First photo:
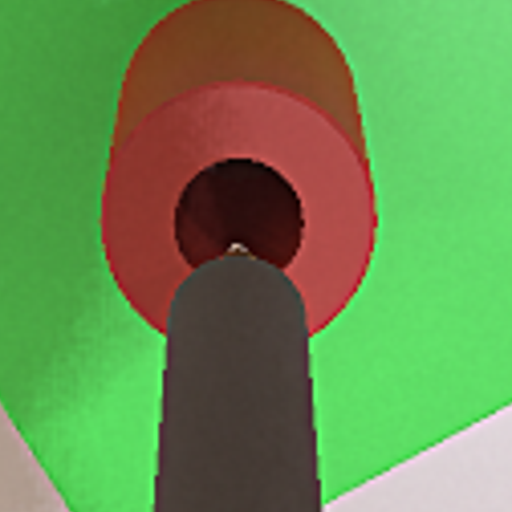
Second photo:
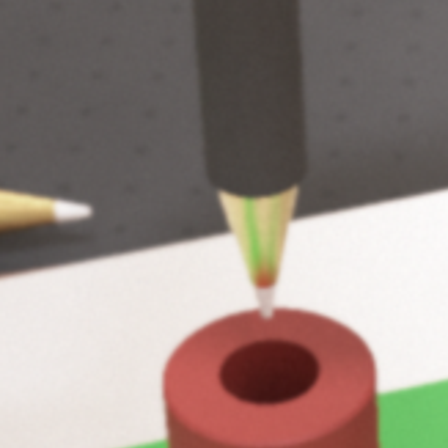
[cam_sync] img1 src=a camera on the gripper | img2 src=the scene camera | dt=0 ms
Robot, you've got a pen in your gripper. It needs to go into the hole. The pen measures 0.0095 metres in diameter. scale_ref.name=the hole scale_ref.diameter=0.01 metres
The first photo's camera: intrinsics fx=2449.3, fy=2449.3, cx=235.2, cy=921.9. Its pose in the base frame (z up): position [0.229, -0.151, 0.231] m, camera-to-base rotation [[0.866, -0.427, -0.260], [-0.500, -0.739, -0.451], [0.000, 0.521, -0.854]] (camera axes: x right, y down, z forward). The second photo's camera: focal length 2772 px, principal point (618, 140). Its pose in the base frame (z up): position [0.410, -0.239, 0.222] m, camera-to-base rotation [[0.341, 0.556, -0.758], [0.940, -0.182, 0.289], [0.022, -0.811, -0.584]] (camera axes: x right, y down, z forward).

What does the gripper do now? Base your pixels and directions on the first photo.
It's lined up and straight, so slide it straight in.
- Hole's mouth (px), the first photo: (238, 224)
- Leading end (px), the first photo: (237, 250)
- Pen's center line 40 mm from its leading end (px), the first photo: (237, 441)
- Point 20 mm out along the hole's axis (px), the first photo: (239, 304)
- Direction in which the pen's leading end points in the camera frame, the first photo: [0.00, -0.52, 0.85]
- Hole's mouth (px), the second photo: (269, 371)
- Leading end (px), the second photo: (266, 315)
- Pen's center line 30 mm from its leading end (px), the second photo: (249, 59)
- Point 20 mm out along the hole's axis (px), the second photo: (258, 210)
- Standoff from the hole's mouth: 7 mm
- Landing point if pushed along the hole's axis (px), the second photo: (270, 371)
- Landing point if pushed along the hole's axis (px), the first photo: (237, 223)
